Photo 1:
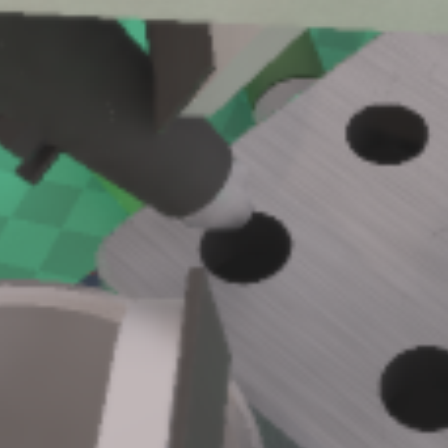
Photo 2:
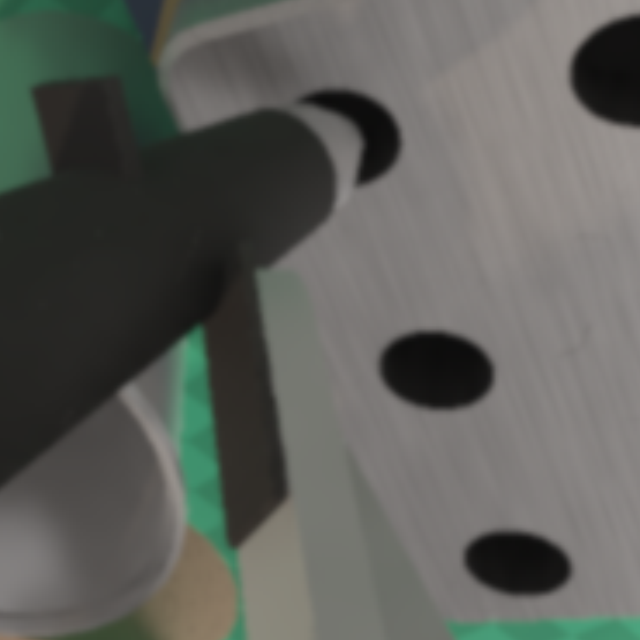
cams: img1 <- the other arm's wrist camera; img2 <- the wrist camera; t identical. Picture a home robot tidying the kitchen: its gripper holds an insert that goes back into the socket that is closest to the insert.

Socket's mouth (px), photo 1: (245, 246)
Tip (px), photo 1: (238, 214)
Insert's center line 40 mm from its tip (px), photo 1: (61, 66)
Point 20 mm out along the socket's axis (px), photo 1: (239, 160)
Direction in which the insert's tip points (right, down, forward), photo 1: [0.45, 0.57, 0.69]
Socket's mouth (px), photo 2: (338, 139)
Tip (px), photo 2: (339, 139)
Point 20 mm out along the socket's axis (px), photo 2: (328, 253)
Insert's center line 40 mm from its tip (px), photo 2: (92, 273)
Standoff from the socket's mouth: 4 mm
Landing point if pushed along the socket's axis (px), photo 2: (341, 117)
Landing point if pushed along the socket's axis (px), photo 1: (239, 231)

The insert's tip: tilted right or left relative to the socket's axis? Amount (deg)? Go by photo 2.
Right, 30.5°

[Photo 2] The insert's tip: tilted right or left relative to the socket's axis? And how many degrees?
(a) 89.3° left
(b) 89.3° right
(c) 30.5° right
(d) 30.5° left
c

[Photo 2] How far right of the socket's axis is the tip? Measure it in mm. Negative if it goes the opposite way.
0

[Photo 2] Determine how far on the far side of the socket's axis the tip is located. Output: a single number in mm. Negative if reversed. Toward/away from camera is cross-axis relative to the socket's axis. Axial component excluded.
-3

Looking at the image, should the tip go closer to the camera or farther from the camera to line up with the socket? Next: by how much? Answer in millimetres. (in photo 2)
Farther, 3 mm

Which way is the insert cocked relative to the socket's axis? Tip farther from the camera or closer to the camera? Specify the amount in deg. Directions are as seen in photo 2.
Farther, 11.1°
